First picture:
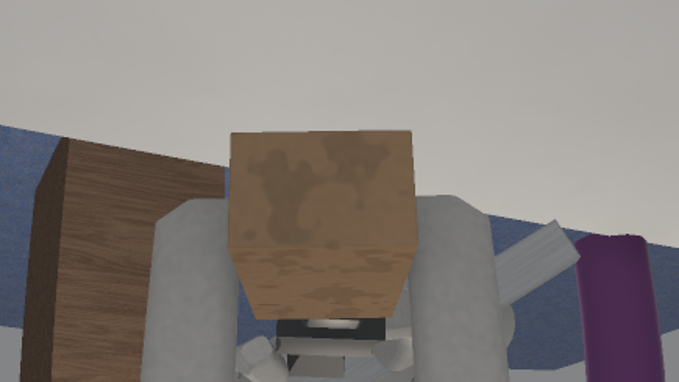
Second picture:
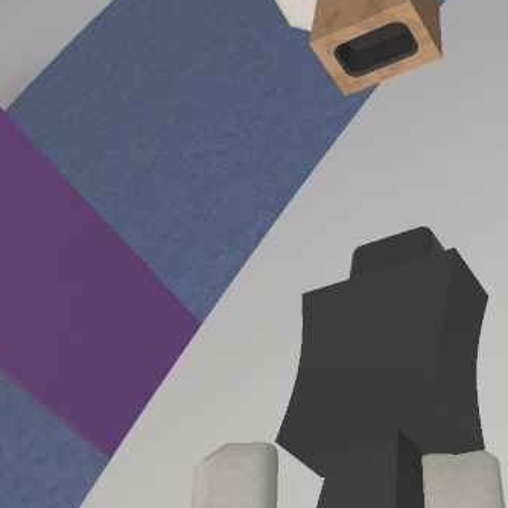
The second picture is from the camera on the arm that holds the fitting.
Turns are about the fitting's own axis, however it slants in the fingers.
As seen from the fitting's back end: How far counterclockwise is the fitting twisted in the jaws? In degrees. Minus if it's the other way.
31
